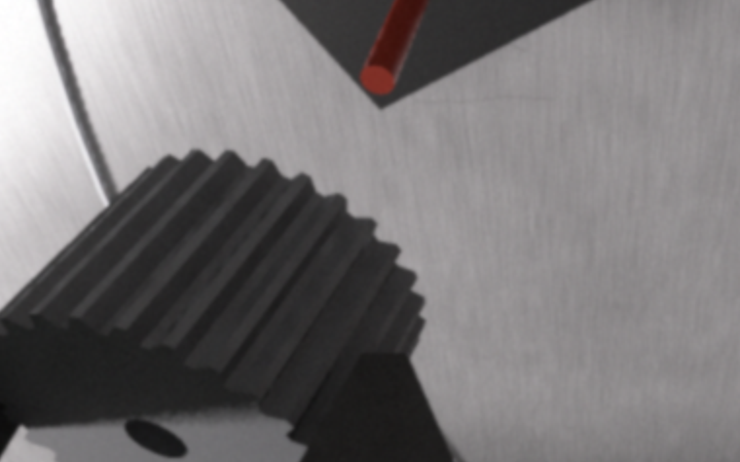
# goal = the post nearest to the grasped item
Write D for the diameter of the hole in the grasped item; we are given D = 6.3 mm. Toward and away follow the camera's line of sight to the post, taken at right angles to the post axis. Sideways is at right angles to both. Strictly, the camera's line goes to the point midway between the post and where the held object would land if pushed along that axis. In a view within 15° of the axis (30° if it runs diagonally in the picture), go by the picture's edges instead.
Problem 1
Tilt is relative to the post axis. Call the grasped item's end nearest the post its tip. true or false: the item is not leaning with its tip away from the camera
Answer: true
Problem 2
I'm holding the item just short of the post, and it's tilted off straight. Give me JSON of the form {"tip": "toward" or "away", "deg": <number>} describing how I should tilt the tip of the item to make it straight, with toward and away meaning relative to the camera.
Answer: {"tip": "away", "deg": 6.7}
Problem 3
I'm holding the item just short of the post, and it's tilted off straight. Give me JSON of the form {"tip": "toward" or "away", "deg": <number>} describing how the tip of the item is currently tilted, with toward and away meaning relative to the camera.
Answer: {"tip": "toward", "deg": 6.7}
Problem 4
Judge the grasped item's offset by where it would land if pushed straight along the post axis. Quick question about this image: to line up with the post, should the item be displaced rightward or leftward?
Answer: It should be displaced rightward.
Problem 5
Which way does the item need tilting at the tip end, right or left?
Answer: Left
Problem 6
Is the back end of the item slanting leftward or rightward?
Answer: It slants leftward.
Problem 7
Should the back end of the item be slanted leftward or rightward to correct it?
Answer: It should be slanted rightward.
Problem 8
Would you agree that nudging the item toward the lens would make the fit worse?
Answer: Yes
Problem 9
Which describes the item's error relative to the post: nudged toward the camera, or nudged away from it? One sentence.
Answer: It's nudged toward the camera.
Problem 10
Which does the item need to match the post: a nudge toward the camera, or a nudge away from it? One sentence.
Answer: It needs a nudge away from the camera.
